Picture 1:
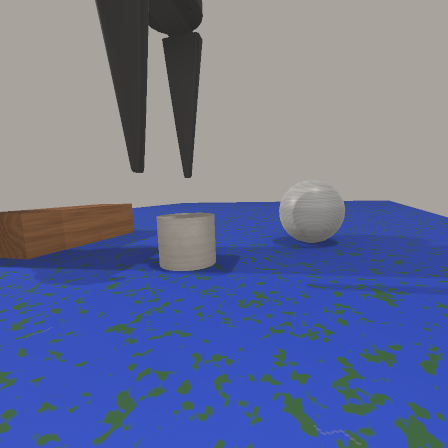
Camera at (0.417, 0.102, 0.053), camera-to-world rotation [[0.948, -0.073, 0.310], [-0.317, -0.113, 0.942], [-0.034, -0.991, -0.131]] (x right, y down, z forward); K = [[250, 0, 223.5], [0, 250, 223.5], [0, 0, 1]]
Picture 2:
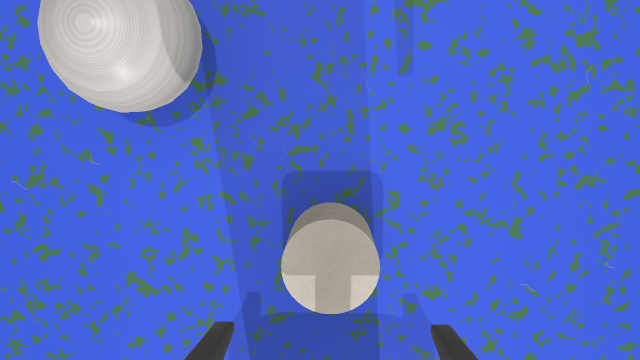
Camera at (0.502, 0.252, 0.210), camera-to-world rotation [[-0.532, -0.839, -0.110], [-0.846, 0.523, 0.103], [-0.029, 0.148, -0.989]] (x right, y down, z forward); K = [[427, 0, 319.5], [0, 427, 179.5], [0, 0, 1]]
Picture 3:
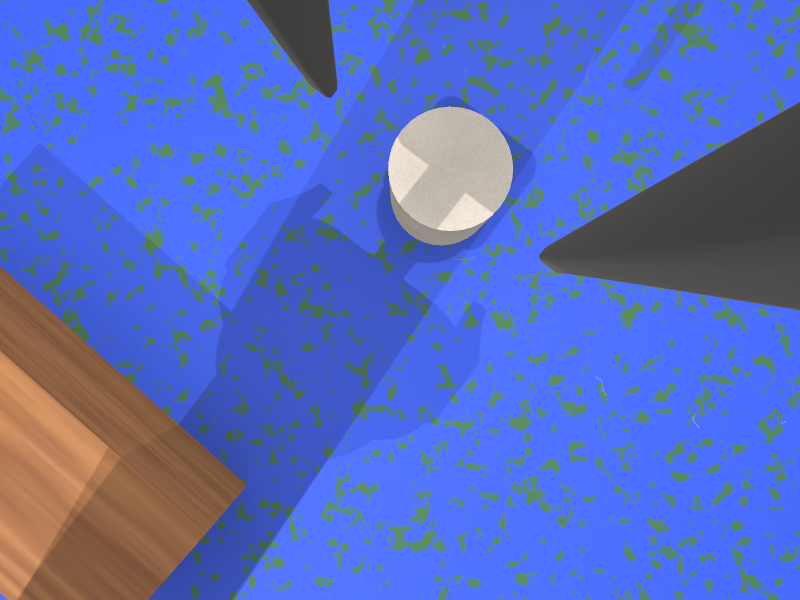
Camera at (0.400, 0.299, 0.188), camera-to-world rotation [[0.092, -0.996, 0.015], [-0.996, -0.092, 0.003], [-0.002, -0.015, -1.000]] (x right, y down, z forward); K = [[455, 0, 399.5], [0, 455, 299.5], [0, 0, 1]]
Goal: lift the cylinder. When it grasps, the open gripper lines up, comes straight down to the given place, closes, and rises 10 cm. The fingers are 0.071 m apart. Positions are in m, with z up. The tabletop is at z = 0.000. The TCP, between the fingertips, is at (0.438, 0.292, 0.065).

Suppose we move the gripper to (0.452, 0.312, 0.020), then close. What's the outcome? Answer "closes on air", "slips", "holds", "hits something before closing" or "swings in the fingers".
hits something before closing
